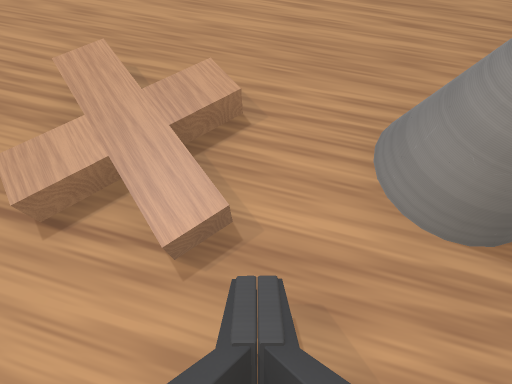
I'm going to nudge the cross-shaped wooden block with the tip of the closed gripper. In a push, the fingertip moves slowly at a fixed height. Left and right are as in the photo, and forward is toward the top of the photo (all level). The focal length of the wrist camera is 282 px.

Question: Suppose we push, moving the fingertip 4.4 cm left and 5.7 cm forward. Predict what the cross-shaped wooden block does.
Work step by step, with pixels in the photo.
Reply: The push goes from [257, 302] to [155, 161].
In the photo, it goes mostly up.
The center of mass is at [133, 132]. Projected to the push's height, it's at [129, 126].
The push's line passes through the center of mass.
Pushing up, through the center of mass, slides it with almost no turn.
Answer: It slides along with almost no turn.
